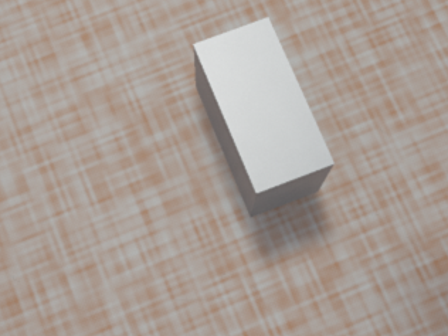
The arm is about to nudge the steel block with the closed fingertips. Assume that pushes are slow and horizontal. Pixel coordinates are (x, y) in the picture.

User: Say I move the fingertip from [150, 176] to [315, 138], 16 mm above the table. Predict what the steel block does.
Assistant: It slides, and turns counterclockwise by about 55° (seen from above).

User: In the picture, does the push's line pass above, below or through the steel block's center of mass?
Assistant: Below it

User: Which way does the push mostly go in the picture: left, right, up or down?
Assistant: right
